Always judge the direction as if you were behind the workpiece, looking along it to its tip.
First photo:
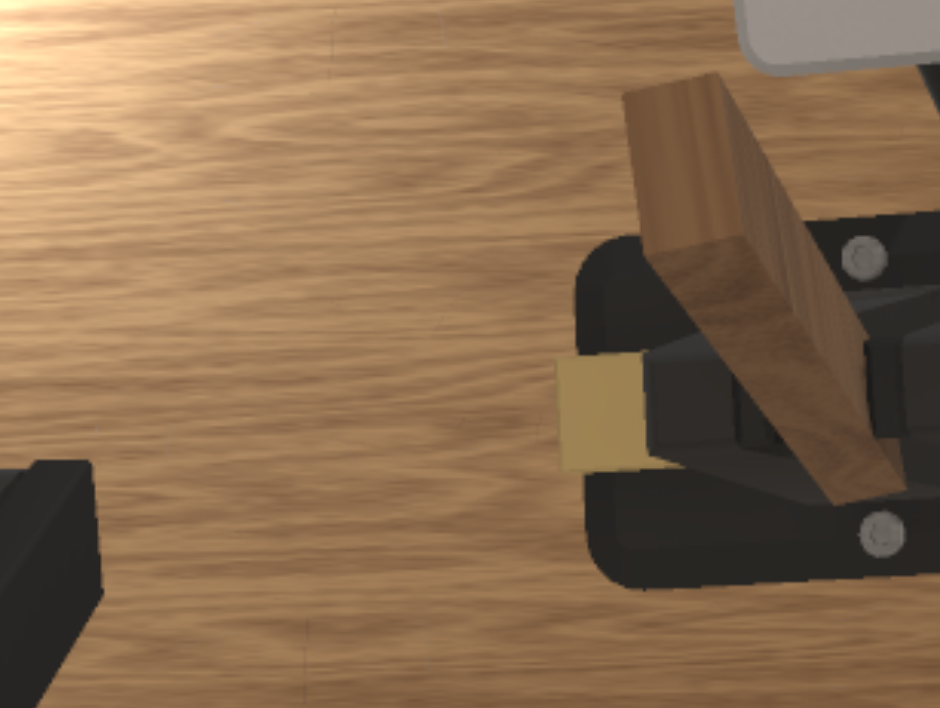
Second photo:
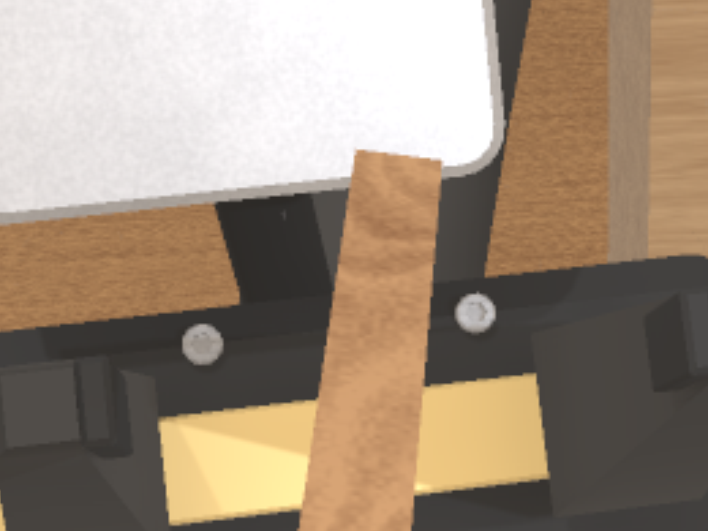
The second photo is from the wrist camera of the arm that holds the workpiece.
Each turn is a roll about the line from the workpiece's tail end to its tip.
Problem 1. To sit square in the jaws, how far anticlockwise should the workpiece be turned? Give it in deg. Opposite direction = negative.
9
